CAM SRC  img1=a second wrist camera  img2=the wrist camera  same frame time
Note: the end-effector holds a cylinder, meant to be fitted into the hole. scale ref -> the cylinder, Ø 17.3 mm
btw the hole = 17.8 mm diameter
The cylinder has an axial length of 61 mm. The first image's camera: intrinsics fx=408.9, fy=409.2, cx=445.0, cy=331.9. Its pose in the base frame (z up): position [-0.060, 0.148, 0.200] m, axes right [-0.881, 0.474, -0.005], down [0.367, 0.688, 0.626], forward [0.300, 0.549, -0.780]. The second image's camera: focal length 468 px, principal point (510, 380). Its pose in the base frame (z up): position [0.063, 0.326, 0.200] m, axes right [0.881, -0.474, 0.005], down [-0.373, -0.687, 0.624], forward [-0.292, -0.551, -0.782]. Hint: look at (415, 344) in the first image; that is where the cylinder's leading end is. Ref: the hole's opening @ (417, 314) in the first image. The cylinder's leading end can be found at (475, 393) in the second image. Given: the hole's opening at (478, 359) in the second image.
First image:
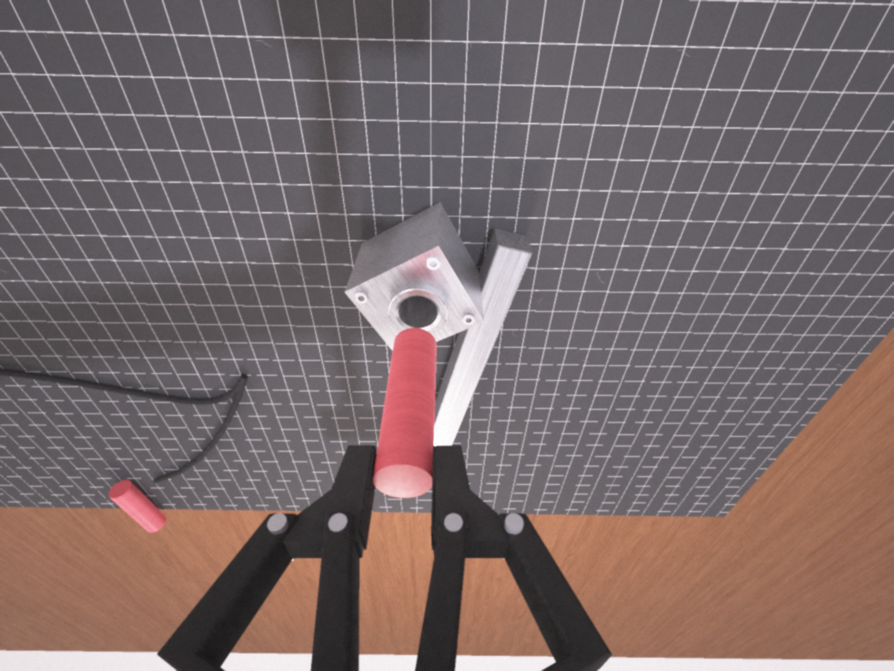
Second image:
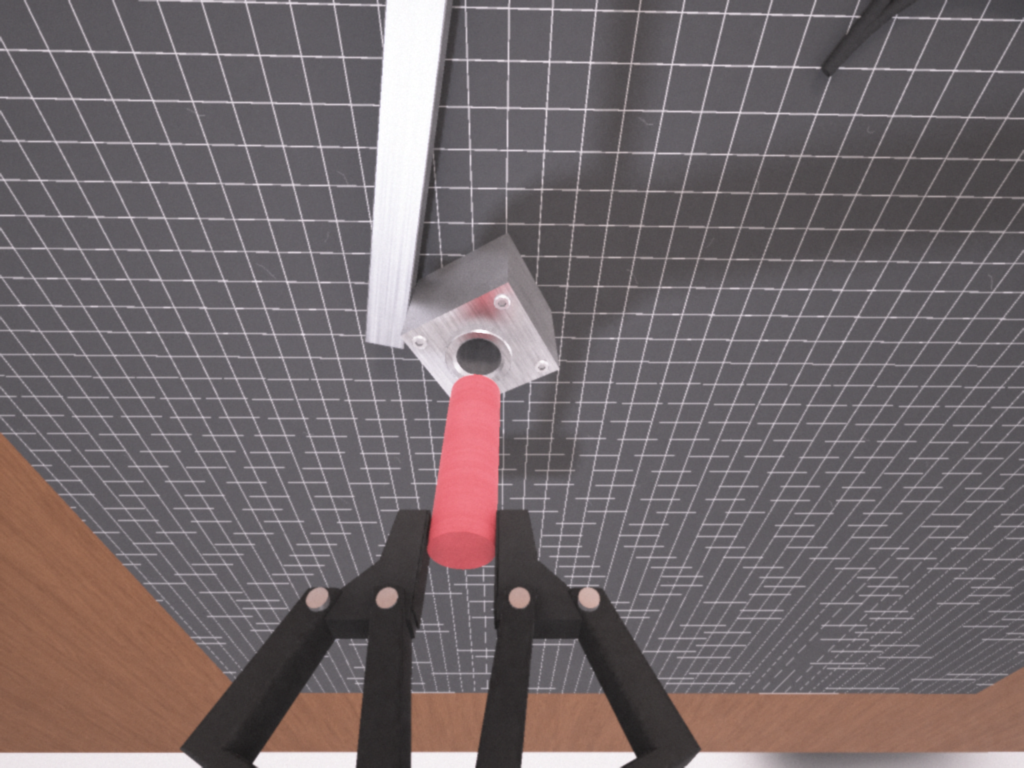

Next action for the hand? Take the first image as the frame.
It's lined up and straight, so guide it straight in.
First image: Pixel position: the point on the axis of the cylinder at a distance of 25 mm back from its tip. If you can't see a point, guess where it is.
(411, 389)
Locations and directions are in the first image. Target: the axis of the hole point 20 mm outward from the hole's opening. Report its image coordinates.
(415, 343)
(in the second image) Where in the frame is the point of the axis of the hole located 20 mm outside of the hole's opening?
(476, 392)
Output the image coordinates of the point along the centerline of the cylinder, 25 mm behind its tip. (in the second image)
(471, 445)
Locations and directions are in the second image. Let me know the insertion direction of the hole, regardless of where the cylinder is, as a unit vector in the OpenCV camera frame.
[0.00, -0.62, 0.78]
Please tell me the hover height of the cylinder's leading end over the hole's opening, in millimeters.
20.8
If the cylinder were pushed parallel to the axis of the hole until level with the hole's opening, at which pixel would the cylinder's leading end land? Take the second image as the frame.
(478, 359)
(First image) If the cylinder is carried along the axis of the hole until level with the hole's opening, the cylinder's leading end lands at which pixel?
(418, 314)
